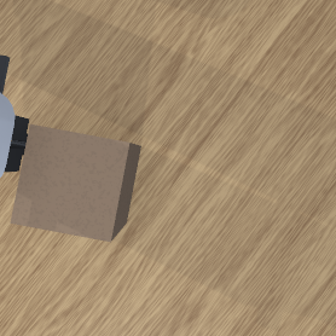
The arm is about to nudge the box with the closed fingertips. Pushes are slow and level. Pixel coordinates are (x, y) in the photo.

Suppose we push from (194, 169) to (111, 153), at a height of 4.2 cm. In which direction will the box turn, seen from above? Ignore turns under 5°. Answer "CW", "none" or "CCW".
CCW
